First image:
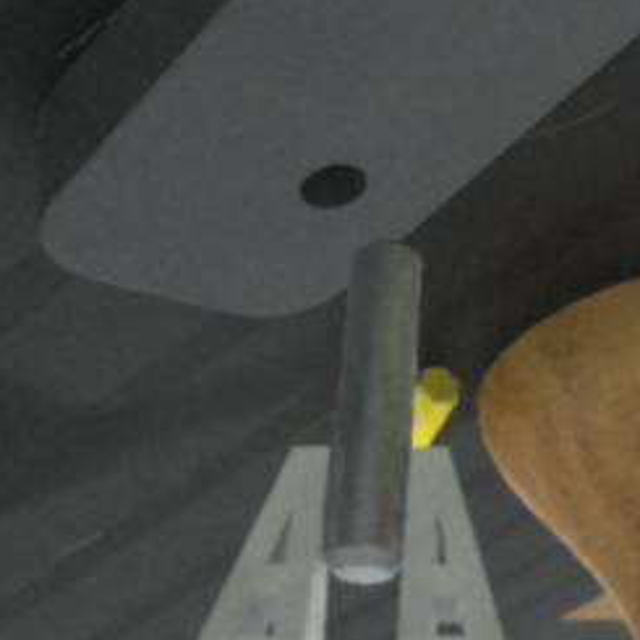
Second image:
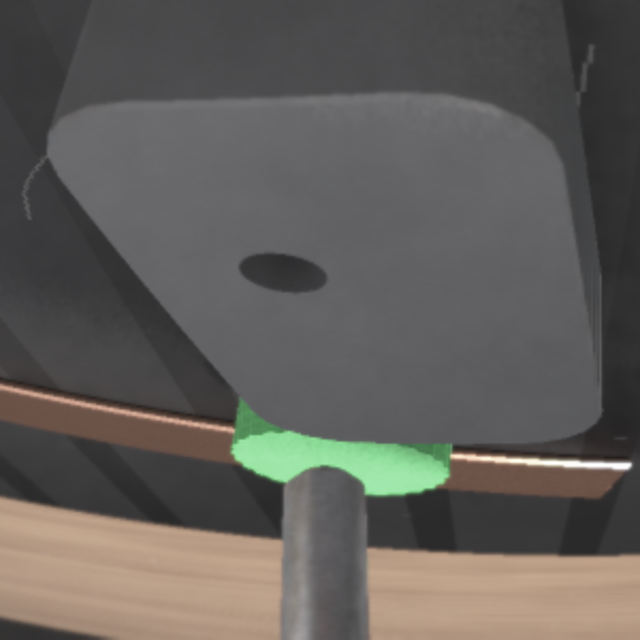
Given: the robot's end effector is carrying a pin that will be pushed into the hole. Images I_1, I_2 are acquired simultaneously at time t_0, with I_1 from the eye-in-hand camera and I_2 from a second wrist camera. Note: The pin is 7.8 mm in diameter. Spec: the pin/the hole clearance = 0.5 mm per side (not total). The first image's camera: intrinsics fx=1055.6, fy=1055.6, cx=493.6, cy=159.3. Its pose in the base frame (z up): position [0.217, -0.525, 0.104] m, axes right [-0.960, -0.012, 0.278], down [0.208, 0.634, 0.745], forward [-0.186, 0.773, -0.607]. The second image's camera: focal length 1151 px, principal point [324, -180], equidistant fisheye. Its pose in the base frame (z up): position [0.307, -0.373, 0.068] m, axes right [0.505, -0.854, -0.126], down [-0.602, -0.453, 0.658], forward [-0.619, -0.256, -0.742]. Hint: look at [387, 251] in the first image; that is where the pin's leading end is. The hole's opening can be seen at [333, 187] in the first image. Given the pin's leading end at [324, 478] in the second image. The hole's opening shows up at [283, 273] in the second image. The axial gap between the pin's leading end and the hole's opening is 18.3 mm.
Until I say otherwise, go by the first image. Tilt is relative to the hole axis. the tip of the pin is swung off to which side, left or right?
right
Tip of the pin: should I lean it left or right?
Left.
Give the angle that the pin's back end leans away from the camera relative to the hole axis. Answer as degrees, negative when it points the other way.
+0.3
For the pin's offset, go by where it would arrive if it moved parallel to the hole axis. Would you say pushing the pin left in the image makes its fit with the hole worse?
No
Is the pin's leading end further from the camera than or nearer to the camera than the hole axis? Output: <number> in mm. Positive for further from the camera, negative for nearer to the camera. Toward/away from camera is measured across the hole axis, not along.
-9.4
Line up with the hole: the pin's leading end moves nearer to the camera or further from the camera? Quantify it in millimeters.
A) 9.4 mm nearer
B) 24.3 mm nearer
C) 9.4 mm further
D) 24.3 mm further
C
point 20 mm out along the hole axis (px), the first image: [365, 316]
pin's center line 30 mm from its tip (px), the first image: [367, 517]
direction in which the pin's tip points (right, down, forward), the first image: [0.00, -0.79, 0.62]
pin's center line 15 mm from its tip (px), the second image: [324, 614]
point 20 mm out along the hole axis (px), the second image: [251, 462]
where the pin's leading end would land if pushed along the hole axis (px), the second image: [347, 313]
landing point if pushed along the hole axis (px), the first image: [355, 132]
